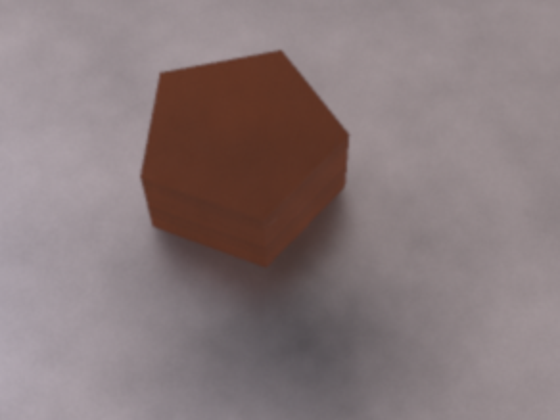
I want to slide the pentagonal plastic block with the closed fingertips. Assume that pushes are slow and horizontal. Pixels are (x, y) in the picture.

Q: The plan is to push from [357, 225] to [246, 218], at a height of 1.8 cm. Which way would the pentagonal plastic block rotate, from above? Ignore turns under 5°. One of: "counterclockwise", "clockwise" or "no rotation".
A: clockwise
